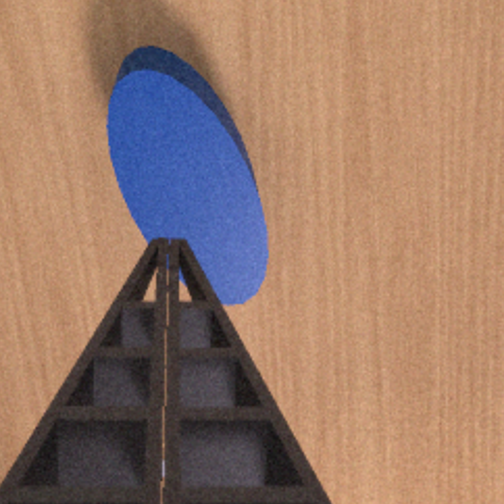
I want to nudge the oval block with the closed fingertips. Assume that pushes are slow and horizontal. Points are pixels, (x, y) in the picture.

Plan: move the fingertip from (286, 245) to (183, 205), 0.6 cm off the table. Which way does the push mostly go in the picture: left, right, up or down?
left

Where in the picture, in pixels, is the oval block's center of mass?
(189, 174)

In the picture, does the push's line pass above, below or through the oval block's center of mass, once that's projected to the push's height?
Below it

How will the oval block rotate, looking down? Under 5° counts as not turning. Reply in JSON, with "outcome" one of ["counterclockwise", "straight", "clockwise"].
{"outcome": "clockwise"}
